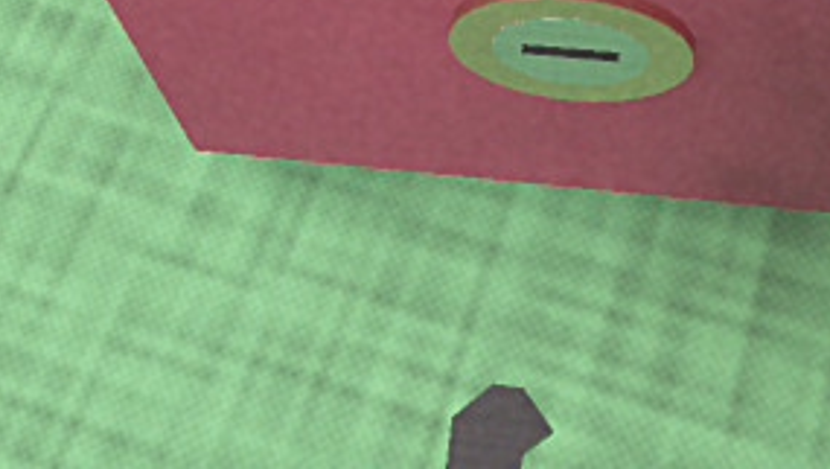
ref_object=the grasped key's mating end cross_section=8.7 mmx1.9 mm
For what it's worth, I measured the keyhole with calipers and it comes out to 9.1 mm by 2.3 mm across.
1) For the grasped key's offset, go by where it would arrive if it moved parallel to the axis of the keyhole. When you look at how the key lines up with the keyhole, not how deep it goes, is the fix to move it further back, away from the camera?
No
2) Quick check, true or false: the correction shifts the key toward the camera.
True
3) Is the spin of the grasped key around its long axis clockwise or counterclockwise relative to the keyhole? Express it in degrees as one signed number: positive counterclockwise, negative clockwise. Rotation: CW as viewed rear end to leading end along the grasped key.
-4
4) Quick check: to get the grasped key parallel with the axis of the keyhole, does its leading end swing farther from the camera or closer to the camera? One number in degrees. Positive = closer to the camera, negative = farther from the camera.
0
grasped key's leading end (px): (507, 388)
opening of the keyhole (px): (570, 52)
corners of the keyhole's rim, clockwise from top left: (520, 43), (619, 51), (619, 62), (521, 53)
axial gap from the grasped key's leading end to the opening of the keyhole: 29.3 mm
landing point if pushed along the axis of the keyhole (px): (540, 63)
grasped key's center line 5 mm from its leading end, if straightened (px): (501, 451)
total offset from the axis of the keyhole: 4.2 mm
